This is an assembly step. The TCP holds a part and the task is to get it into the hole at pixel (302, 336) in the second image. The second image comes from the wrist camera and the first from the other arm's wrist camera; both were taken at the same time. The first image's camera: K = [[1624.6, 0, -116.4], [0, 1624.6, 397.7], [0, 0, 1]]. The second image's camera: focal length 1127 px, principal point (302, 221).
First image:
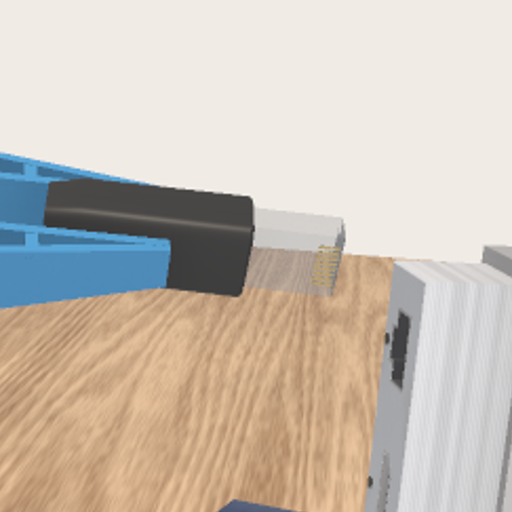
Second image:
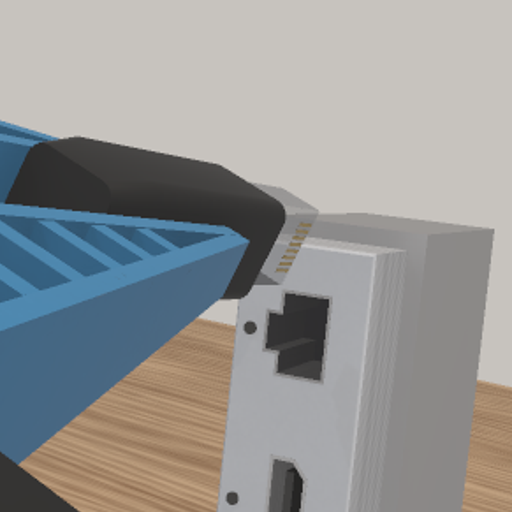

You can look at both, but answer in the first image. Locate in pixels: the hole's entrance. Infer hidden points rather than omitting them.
(400, 349)
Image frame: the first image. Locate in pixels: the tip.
(337, 257)
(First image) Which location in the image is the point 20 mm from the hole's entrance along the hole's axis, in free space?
(282, 344)
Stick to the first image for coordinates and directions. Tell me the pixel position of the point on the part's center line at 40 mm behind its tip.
(98, 229)
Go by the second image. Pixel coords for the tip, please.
(282, 236)
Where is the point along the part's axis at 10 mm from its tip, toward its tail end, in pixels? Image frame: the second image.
(247, 233)
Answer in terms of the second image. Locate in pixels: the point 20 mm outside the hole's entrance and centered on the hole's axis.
(245, 352)
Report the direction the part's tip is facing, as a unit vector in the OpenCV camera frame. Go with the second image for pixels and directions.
[0.44, 0.06, 0.89]
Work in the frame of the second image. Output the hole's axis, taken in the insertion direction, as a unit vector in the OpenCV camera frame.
[0.38, -0.01, 0.93]
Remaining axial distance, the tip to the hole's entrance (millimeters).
12.3 mm
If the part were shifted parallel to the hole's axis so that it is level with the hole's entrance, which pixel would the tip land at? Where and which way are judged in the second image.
(315, 234)
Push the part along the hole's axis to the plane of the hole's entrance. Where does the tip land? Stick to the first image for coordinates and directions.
(412, 260)
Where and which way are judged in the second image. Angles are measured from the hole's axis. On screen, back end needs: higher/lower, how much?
Lower, 5°
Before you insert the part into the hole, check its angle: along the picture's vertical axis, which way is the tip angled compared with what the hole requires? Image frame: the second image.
Down
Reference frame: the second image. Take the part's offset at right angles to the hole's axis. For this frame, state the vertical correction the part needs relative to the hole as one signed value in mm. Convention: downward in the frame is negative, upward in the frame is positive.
-14.5 mm
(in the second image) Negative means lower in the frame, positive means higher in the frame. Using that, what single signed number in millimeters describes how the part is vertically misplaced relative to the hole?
+14.5 mm
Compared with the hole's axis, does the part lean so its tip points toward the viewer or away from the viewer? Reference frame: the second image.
toward
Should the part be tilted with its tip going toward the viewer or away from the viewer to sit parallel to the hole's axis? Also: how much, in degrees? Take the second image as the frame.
away, 3°
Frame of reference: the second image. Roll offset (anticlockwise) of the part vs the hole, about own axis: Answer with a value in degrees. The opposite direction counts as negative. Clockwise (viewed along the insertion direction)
-22
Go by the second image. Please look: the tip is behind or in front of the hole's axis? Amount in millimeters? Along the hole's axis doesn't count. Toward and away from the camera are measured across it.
in front, 4.8 mm
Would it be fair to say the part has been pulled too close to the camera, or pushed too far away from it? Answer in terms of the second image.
pulled
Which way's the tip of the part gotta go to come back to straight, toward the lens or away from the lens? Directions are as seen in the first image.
Away
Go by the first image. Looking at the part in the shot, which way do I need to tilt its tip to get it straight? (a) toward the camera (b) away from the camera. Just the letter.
b
